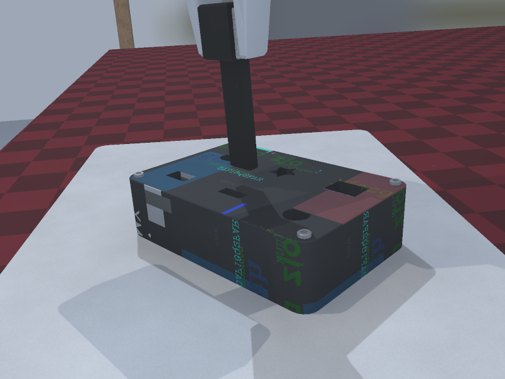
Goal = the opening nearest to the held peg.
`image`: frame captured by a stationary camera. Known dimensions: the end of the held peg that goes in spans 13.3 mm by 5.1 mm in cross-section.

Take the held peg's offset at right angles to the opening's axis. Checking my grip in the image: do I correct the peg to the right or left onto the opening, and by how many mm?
Left, 6 mm

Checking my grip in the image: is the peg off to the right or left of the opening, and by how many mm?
Right, 6 mm

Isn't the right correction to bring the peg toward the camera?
Yes

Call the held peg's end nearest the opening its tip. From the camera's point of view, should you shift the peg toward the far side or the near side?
The near side

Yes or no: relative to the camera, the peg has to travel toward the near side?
Yes

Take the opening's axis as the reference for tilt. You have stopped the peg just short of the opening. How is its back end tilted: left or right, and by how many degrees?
Left, 2°

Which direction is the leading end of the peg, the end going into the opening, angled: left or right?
right
